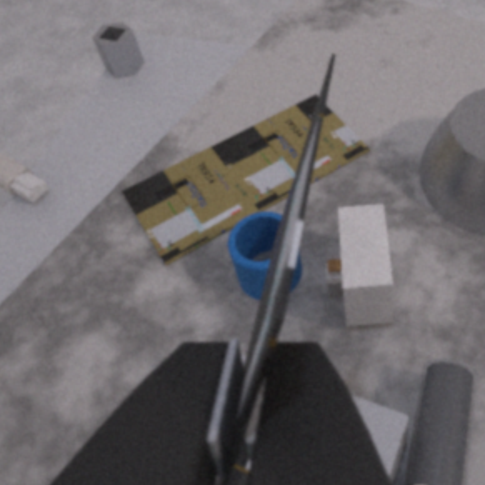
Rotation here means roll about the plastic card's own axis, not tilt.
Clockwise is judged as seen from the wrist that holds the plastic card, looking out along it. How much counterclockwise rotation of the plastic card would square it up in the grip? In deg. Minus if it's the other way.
18

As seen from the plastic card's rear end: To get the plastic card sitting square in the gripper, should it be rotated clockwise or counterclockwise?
Counterclockwise

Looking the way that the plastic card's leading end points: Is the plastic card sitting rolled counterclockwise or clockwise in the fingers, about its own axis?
Clockwise

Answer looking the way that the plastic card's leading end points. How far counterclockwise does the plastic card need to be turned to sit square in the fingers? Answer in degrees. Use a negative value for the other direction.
18

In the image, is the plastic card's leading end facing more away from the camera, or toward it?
Away
